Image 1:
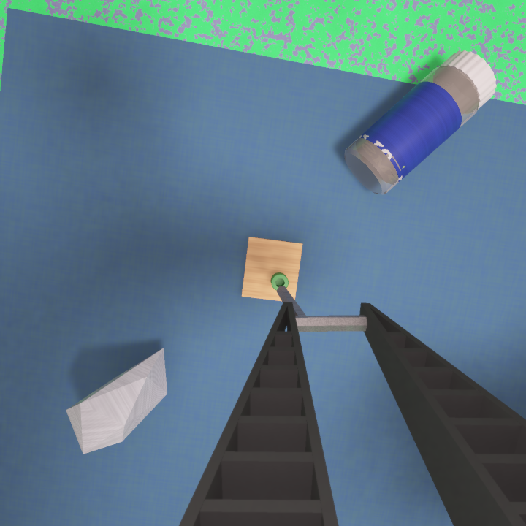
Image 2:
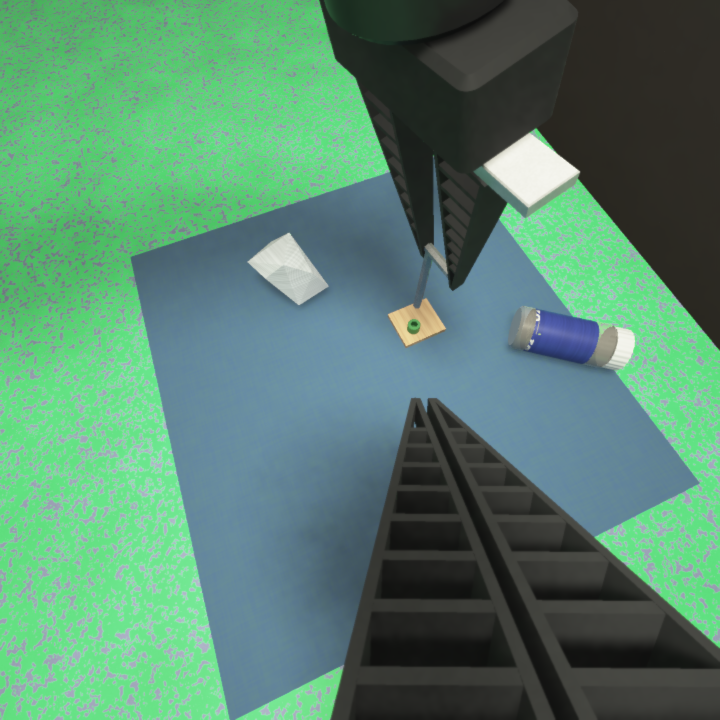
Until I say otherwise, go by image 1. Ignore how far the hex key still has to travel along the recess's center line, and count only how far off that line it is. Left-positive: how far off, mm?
1 mm
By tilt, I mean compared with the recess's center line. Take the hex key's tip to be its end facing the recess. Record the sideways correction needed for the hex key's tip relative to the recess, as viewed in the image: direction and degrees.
Right, 2°
